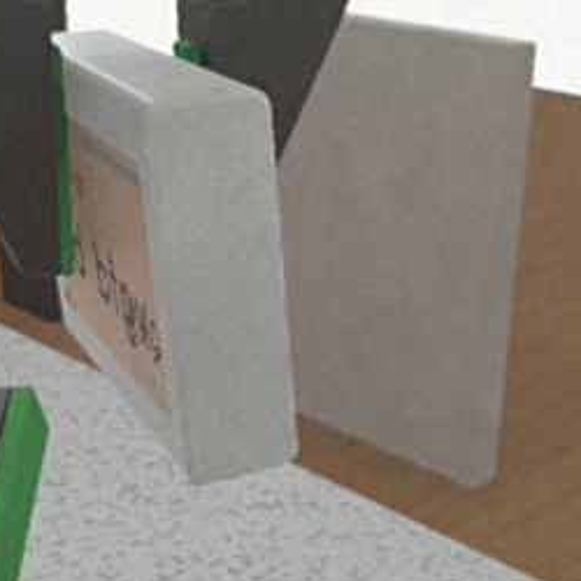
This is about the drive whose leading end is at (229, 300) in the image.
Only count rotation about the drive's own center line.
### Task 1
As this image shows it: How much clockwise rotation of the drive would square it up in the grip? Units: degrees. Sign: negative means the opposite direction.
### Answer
5
